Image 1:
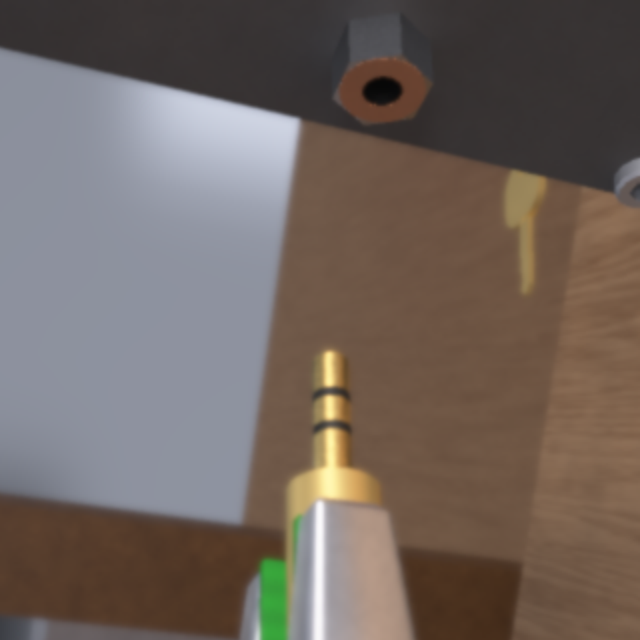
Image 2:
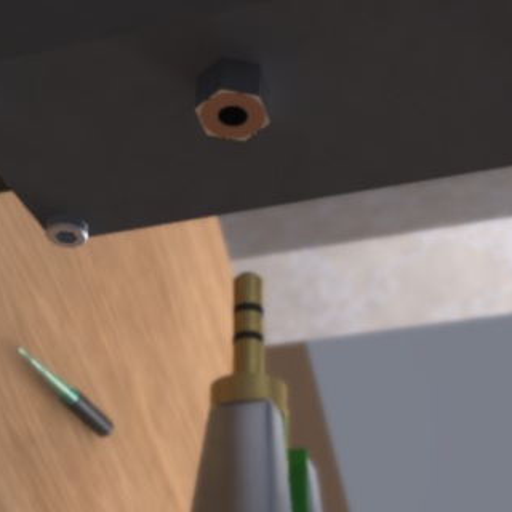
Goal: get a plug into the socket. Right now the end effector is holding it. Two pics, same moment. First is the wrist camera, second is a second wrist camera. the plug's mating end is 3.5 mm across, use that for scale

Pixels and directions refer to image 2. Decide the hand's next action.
Tilt the plug's back end 2° closer to the camera, pivoting on its tip. Move the plug 2 mm left and 6 mm farther from the camera. Then slide it straight in.

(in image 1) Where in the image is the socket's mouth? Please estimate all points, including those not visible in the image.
(382, 91)

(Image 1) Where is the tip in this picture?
(330, 358)

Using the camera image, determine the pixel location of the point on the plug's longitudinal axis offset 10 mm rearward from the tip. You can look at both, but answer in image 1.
(332, 451)

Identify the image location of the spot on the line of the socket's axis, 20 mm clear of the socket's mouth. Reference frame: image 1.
(387, 256)

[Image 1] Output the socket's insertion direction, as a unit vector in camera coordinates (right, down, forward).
[0.00, -0.92, 0.39]

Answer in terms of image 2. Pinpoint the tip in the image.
(248, 277)

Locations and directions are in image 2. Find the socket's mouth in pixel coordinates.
(232, 116)

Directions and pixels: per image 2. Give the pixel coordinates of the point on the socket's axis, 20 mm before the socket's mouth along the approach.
(230, 243)

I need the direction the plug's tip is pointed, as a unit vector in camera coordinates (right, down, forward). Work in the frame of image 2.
[-0.01, -0.93, 0.36]

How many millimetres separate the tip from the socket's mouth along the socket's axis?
29 mm

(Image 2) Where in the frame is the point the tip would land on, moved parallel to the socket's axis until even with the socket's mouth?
(250, 82)

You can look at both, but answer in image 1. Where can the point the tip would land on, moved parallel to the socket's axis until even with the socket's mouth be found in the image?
(328, 117)

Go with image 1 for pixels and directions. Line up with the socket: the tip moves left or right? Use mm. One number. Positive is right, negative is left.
6

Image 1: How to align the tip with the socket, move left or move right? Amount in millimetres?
Right, 6 mm
